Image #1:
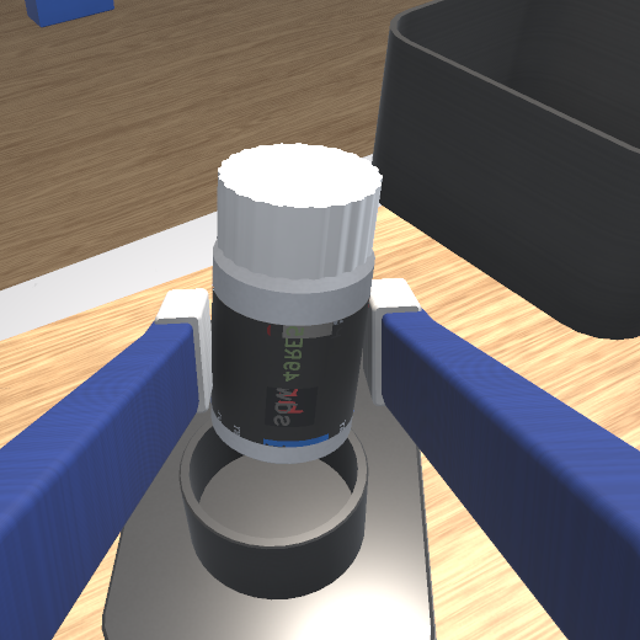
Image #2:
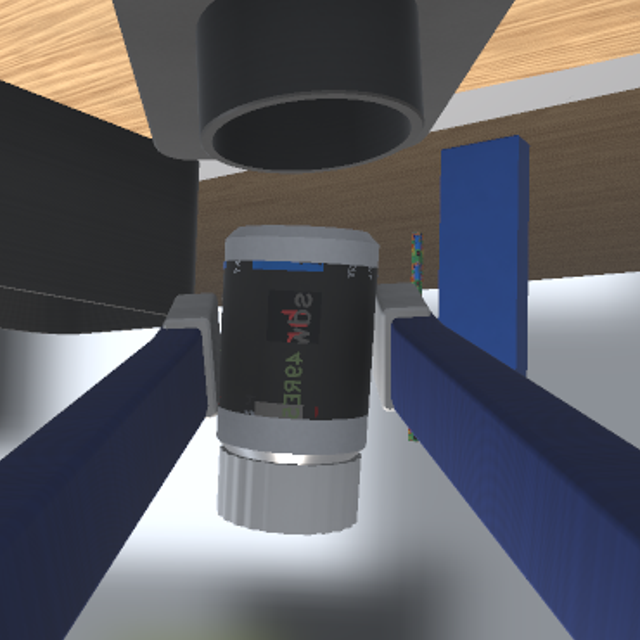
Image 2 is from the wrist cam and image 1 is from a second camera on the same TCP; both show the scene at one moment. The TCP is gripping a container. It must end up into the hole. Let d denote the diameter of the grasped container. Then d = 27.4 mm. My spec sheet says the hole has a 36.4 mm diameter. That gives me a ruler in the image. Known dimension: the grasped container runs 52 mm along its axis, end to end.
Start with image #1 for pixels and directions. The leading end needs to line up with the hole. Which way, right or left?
left

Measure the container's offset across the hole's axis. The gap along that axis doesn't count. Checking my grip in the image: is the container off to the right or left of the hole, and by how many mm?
Right, 2.2 mm

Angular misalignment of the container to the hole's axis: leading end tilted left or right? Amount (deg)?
left, 5.9°

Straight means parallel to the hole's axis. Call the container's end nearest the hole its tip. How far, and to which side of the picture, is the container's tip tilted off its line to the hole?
5.9° to the left

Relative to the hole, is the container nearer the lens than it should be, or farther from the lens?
Nearer

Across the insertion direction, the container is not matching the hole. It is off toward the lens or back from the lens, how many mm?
Toward the lens, 3.5 mm.

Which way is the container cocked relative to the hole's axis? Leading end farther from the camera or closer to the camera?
closer
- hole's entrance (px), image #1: (272, 466)
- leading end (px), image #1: (280, 423)
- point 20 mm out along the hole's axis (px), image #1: (268, 404)
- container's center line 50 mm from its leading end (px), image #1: (298, 184)
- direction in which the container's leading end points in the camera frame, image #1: [-0.01, 0.80, 0.59]
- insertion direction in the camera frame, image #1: [0.09, 0.70, 0.71]
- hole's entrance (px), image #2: (310, 139)
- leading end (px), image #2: (302, 231)
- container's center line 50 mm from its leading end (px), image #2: (287, 504)
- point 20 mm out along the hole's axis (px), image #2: (315, 246)
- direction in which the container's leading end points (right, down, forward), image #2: [0.05, -0.99, -0.11]
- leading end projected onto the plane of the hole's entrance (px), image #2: (298, 133)
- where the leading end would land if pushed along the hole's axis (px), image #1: (283, 478)

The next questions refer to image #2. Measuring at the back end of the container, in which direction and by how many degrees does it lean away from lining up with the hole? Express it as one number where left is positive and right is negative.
+5.9°

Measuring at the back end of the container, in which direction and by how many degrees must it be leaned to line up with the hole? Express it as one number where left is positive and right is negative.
-5.9°
